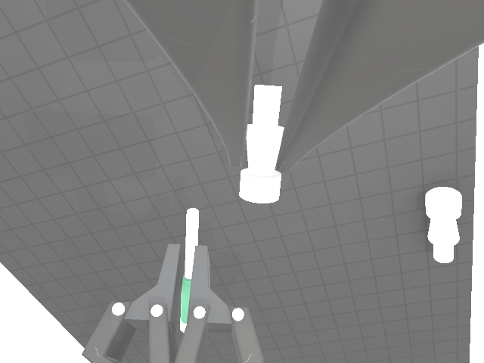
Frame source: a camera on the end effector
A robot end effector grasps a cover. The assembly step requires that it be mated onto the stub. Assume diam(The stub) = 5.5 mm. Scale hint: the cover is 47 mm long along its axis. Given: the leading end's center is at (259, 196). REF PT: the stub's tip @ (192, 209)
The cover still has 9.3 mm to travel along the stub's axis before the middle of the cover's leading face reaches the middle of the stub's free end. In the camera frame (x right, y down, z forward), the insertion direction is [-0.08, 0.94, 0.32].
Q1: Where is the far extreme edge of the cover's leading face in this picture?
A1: (257, 190)

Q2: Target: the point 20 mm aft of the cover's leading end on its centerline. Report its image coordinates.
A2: (262, 151)

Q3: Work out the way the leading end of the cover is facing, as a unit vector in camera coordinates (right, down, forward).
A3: [-0.07, 0.96, 0.28]

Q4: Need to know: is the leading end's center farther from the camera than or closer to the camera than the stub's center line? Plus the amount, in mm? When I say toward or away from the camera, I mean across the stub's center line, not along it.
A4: 2.6 mm closer

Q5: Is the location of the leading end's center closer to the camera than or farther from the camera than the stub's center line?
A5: closer

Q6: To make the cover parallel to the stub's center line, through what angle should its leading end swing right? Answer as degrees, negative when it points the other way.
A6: -1

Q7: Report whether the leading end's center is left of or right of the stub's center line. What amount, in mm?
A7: 28.6 mm right

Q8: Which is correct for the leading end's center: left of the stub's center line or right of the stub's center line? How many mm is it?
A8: 28.6 mm right

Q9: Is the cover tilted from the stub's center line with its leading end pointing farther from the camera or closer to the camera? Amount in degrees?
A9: 2° closer
